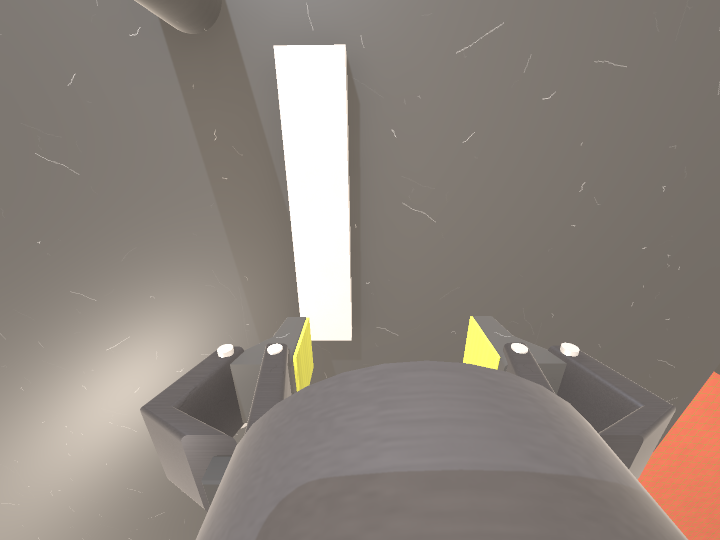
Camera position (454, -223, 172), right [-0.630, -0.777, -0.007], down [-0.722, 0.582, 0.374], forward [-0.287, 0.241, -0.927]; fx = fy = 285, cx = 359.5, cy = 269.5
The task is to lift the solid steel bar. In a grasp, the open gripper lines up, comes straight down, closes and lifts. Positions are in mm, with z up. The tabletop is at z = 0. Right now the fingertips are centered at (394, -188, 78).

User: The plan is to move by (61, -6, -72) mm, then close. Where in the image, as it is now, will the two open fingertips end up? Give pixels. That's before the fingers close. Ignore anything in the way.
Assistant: (266, 189) and (374, 188)

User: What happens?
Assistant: It's held firmly, and lifts cleanly.
